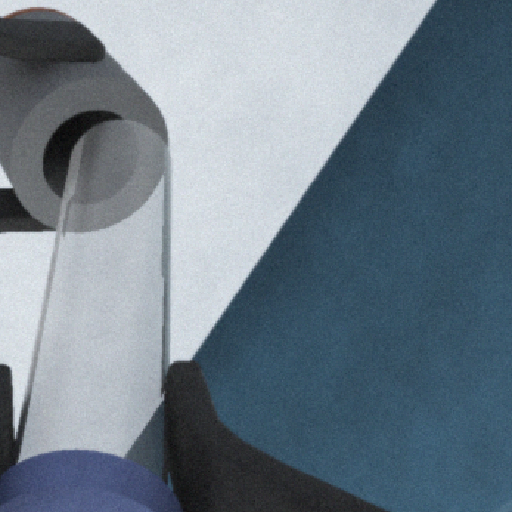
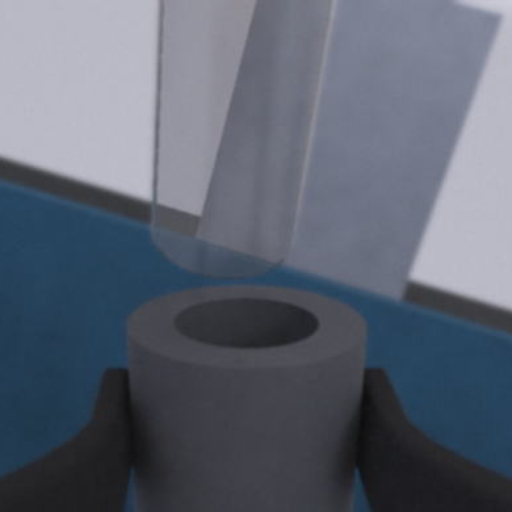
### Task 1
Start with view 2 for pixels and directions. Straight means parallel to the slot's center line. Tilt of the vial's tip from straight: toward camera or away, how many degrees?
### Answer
Away, 21°
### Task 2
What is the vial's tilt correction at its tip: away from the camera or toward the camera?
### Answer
The tip needs 21° toward the camera.
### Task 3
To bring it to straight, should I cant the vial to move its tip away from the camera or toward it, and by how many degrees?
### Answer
Tip toward the camera, 21°
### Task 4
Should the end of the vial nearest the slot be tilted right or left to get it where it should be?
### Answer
right
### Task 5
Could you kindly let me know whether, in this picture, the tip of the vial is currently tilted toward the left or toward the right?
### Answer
The tip is tilted toward the left.
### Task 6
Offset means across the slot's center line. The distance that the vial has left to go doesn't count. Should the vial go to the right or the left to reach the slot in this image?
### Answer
The right
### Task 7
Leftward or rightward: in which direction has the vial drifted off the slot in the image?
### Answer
Leftward
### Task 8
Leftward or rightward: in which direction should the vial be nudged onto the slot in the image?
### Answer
Rightward
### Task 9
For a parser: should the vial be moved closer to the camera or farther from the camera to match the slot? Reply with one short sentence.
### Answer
It should be moved closer to the camera.
